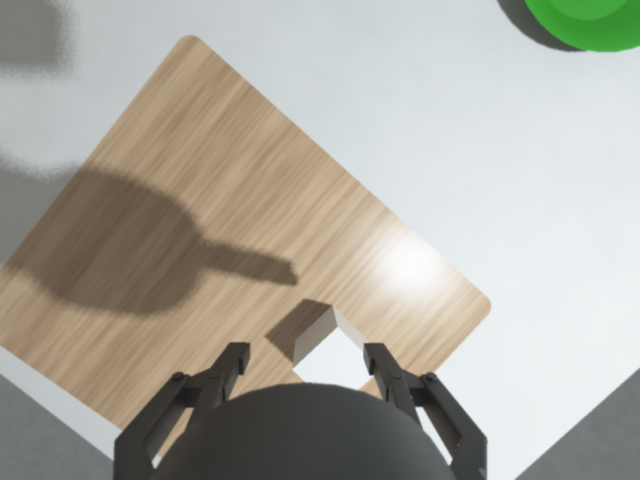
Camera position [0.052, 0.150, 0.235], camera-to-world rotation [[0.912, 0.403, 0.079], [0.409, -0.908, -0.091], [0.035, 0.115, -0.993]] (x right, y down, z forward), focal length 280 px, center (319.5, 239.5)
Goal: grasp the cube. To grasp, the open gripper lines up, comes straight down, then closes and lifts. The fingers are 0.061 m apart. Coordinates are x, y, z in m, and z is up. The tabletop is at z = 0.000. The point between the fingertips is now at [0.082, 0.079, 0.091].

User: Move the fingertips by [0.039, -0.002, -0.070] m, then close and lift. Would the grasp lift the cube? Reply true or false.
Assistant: false
